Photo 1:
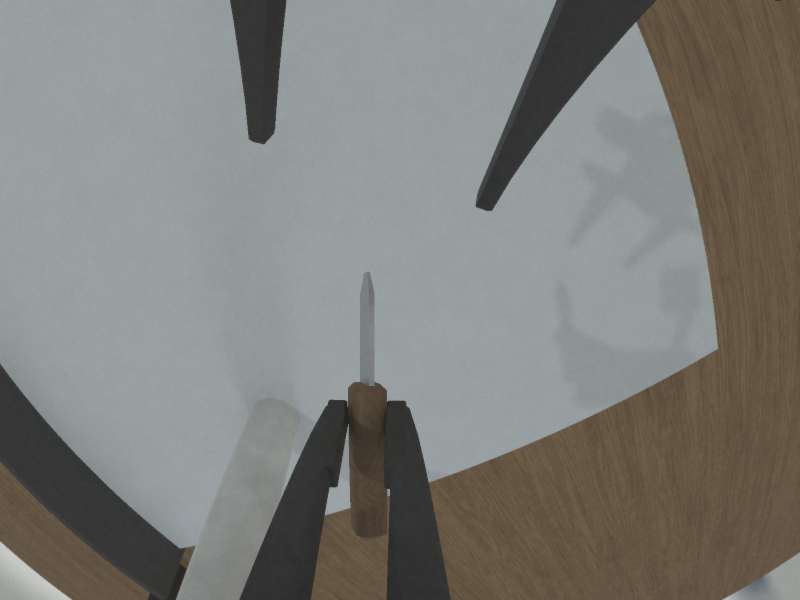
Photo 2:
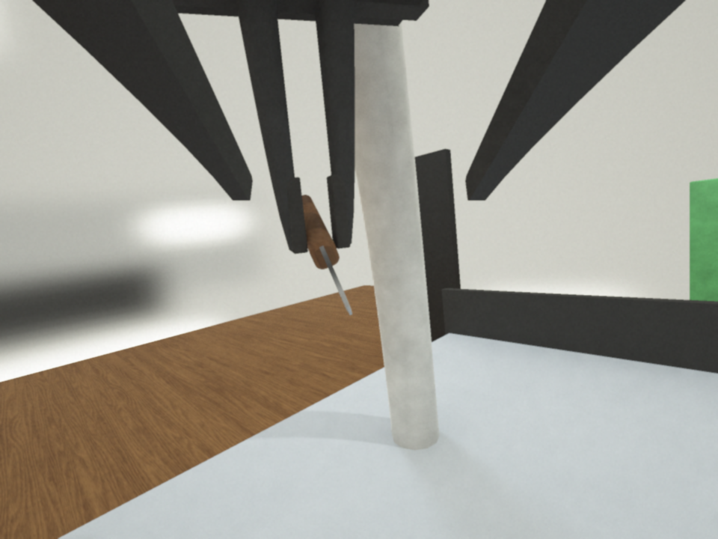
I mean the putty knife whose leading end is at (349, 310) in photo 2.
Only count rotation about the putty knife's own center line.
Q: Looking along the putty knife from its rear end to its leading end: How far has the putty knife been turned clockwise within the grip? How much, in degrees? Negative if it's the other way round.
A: 19
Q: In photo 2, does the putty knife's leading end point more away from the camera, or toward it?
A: Toward
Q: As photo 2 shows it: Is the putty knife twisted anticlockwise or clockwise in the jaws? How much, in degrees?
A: Anticlockwise, 19°
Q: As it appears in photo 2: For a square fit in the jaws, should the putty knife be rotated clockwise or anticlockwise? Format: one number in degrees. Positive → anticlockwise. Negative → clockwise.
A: -19
